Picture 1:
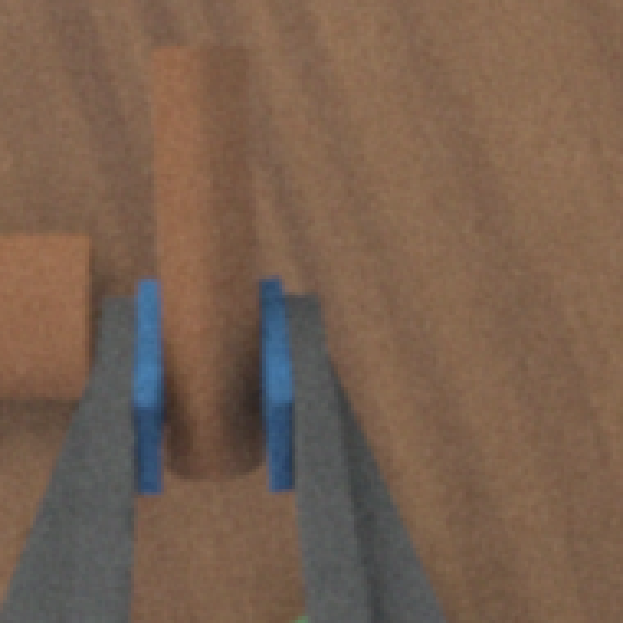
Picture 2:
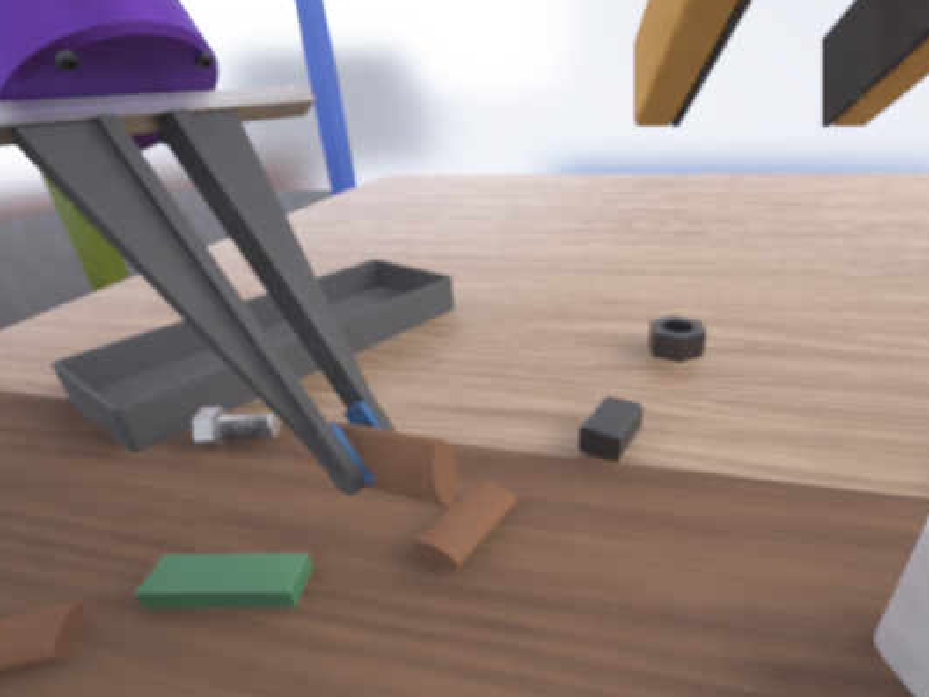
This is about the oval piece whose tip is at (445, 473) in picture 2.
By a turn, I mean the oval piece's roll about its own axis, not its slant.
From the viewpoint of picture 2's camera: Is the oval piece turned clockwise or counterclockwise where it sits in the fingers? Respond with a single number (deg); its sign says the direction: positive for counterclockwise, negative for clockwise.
-5
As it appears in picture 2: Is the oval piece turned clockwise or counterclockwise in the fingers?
Clockwise
